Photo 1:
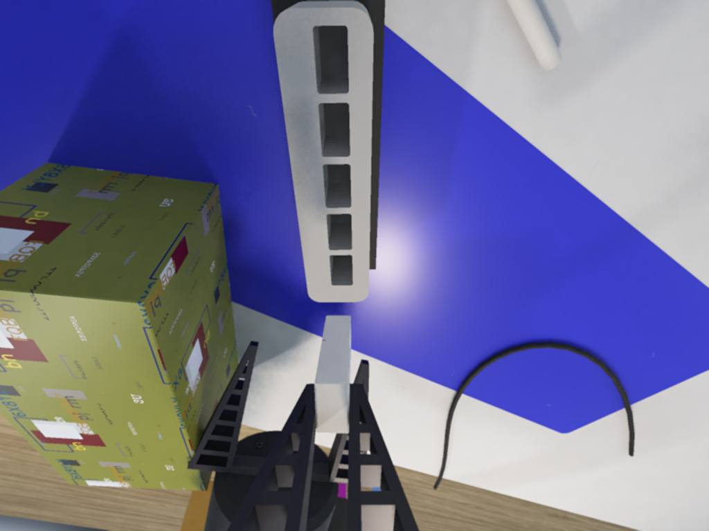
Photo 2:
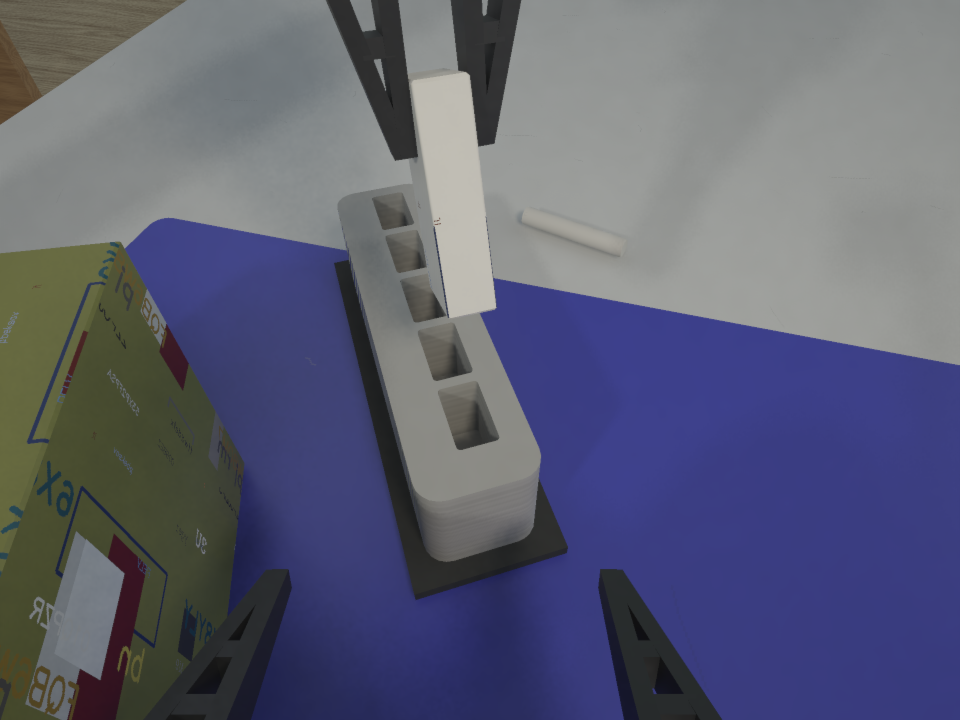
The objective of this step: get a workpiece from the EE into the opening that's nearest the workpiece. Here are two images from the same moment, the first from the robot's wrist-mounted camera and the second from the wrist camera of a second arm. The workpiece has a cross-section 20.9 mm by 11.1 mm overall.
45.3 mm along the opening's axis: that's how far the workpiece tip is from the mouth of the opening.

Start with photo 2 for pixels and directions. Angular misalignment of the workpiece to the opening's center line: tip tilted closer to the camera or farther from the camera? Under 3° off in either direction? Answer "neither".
Closer
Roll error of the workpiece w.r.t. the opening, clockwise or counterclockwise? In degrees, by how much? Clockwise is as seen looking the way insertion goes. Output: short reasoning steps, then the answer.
Across its tip, its midline runs from (441, 303) to (482, 294)
Matched to the opening, that would run from (441, 303) to (482, 293)
So it's rolled about 1° clockwise
Final answer: Clockwise, 1°
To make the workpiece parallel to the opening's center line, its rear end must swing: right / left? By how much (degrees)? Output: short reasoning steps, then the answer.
Tip at (462, 298)
30 mm back along its center line: (442, 165)
If it were straight, that would be at (456, 185)
The difference has a component of 13.1 px left
At about 4.98 px/mm, that's 13.1 / 4.98 = 2.6 mm
Its rear end leans asin(2.6 / 30) = 5° that way, so its tip points right
Final answer: Right, 5°
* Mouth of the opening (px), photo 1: (341, 270)
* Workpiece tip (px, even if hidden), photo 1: (338, 335)
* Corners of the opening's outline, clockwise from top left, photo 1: (329, 255), (352, 254), (353, 285), (331, 285)
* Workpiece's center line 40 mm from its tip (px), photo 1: (333, 393)
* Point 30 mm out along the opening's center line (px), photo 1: (339, 310)
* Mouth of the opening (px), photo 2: (467, 414)
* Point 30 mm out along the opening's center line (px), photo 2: (464, 342)
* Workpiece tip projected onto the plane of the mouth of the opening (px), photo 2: (467, 414)
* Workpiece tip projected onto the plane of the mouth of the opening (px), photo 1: (341, 271)
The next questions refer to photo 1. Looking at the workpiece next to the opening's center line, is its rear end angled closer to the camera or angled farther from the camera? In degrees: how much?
Closer, 21°
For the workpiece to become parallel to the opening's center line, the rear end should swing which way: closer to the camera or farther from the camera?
Farther
